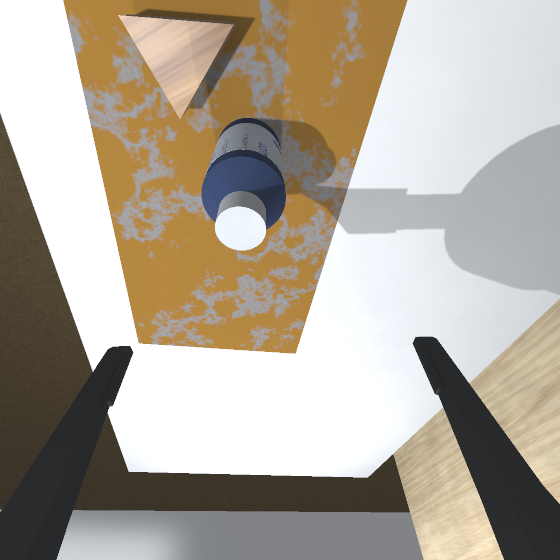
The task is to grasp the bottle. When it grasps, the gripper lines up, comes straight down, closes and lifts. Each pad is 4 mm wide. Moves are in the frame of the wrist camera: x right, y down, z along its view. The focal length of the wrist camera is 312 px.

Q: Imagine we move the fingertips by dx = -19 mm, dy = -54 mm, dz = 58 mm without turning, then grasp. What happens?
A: It's held firmly, and lifts cleanly.

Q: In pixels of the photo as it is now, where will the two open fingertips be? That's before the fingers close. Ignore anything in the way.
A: (147, 230) and (337, 226)

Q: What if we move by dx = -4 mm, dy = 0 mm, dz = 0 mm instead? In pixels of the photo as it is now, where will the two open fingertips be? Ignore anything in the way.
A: (121, 348) and (403, 339)

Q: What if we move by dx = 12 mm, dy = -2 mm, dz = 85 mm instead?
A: (212, 317) and (377, 312)

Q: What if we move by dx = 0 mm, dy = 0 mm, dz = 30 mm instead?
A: (162, 334) and (386, 327)

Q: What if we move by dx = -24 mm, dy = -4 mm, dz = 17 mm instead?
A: (96, 331) and (344, 323)

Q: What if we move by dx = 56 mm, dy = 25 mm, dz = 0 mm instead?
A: (278, 414) and (556, 404)

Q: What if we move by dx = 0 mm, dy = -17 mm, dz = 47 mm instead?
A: (173, 298) and (376, 292)

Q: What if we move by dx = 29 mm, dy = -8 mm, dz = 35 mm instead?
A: (224, 316) and (441, 309)

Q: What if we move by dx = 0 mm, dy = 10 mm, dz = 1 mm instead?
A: (133, 373) and (412, 363)
